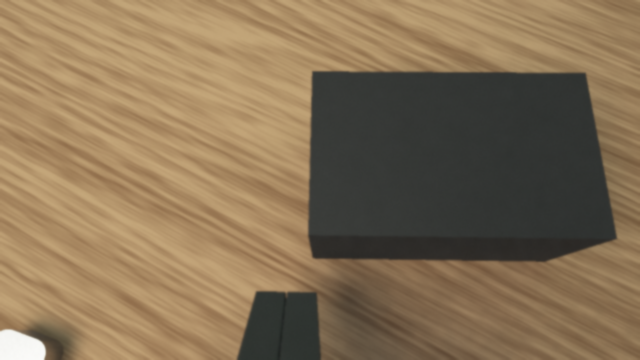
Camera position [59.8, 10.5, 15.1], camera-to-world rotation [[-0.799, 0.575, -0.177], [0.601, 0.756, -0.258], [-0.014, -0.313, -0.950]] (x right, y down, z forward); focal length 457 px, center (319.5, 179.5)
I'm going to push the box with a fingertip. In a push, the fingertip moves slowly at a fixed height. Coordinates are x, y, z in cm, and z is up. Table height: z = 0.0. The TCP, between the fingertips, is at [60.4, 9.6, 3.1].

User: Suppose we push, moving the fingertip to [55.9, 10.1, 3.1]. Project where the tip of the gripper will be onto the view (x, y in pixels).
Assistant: [434, 224]

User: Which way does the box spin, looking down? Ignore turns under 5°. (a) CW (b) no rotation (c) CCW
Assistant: b

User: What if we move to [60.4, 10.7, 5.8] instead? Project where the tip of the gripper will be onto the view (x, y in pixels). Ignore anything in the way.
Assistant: [309, 356]

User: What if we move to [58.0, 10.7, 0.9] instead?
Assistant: [380, 297]

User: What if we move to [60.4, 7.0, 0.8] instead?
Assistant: [246, 248]
